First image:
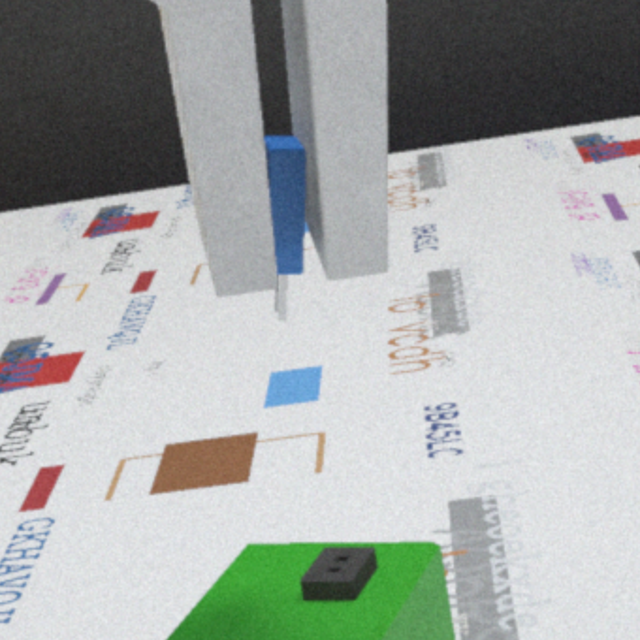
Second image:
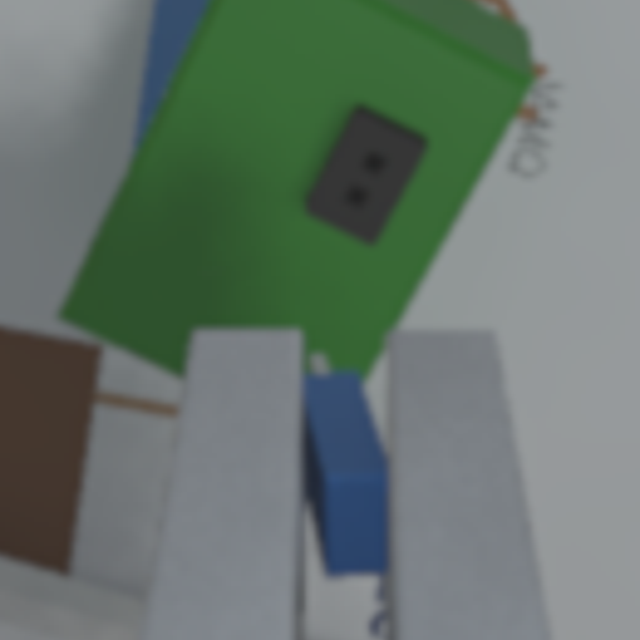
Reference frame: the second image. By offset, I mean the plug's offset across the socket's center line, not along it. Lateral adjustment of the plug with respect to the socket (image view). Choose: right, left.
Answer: Right
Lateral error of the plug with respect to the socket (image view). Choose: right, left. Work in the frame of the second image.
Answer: Left
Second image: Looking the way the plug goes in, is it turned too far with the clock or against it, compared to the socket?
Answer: Against it
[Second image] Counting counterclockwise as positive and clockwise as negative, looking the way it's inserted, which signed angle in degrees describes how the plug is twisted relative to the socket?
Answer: 27.1°
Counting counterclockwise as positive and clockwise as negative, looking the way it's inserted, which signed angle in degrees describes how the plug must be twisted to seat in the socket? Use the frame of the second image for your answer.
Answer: -27.1°
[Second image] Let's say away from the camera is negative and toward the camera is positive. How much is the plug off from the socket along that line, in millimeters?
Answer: -5 mm
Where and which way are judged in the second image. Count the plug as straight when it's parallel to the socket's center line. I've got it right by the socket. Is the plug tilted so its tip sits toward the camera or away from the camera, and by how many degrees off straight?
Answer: Tip toward the camera, 2.6°
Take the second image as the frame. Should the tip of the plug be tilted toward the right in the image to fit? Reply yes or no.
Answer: yes
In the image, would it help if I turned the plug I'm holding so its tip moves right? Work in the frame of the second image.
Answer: Yes
